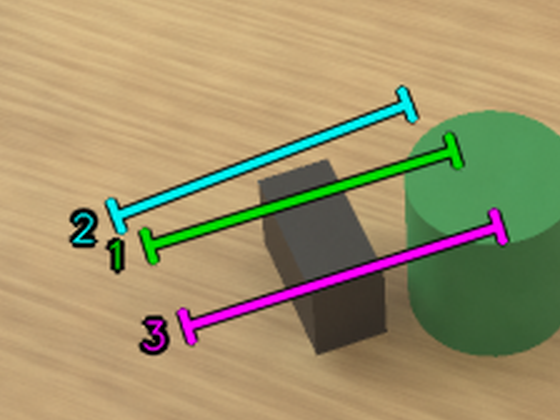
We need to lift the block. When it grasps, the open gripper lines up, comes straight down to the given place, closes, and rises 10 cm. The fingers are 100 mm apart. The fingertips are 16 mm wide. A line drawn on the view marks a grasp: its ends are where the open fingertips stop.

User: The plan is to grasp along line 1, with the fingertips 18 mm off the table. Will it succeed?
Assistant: Yes.
